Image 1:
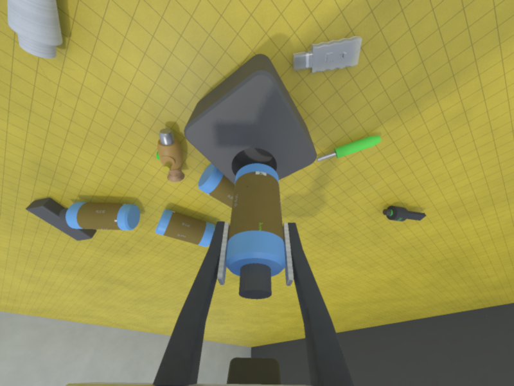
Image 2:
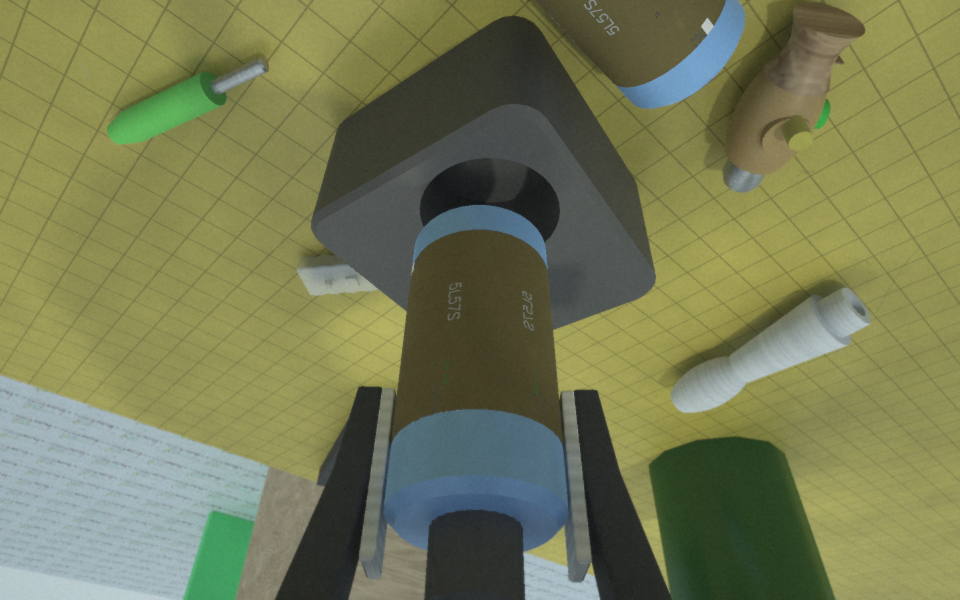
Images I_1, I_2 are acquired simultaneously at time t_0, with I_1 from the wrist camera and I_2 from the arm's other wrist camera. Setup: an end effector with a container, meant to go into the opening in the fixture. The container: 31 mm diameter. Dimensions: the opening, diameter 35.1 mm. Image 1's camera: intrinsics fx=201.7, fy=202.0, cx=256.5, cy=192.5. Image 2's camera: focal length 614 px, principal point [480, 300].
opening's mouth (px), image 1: [254, 167]
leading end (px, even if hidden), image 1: [257, 178]
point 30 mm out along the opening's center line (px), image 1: [253, 195]
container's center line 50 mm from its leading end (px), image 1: [256, 240]
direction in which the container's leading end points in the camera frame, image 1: [0.01, -0.75, 0.67]
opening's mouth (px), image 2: [489, 214]
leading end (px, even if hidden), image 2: [480, 250]
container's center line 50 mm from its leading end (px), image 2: [477, 439]
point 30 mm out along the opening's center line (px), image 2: [487, 308]
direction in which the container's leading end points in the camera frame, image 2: [0.01, -0.75, 0.67]
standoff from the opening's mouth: 12.4 mm
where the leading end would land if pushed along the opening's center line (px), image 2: [481, 214]
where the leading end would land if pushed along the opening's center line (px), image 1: [256, 167]
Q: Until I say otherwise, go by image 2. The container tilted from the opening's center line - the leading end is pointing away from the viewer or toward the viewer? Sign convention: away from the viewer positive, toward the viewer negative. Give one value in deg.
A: +3
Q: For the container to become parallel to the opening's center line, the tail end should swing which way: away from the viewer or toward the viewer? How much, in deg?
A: away, 3°
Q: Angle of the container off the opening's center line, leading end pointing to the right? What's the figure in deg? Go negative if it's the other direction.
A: -1
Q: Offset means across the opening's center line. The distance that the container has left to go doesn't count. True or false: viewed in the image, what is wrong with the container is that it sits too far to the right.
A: False
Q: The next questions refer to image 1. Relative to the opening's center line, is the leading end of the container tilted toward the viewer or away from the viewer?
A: toward
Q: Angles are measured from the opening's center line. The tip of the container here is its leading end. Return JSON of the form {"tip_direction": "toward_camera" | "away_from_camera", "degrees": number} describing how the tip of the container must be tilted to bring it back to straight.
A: {"tip_direction": "away_from_camera", "degrees": 3}
